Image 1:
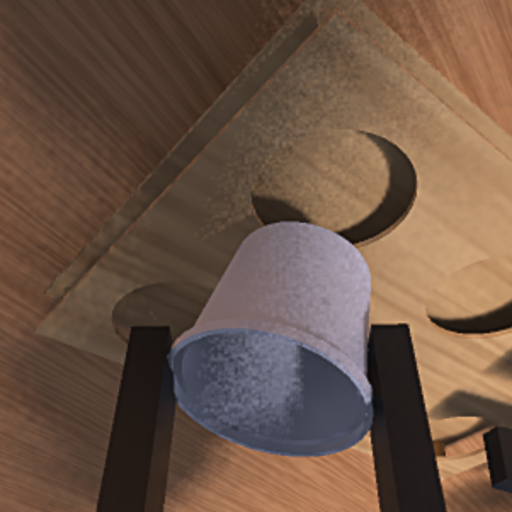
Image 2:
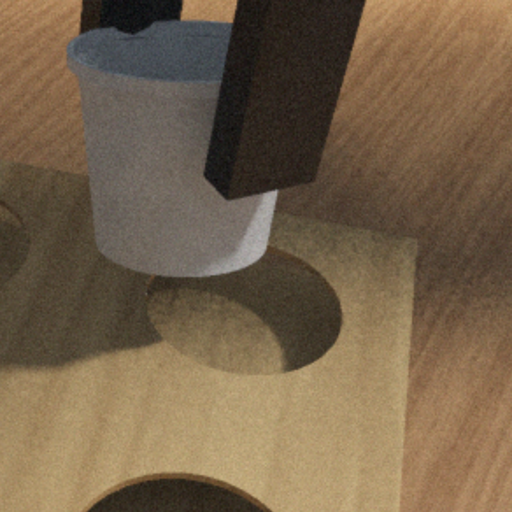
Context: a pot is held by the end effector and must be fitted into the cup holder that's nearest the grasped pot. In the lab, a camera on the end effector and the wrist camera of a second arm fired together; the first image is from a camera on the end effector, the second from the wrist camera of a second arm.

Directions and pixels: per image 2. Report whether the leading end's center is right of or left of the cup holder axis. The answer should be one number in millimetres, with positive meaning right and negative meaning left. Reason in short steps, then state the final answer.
Leading end at [180, 240], cup holder at [243, 303]
Gap along the axis ≈ 12.1 mm
Pushed straight in, it lands at [173, 294]
Its miss has a component of 71.3 px left
Scale that way ≈ 5.77 px/mm
Offset = 71.3 / 5.77 = 12.4 mm
So: -12.4
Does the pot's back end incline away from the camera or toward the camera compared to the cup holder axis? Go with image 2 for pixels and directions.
away
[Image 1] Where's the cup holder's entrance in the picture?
[334, 197]
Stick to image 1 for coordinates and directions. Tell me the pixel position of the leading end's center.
[302, 274]
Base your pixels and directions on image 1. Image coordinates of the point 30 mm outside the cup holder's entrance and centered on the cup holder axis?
[349, 314]
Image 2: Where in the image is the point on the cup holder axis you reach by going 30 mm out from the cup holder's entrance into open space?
[274, 157]
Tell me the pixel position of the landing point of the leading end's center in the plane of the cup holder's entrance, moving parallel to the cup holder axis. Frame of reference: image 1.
[299, 232]
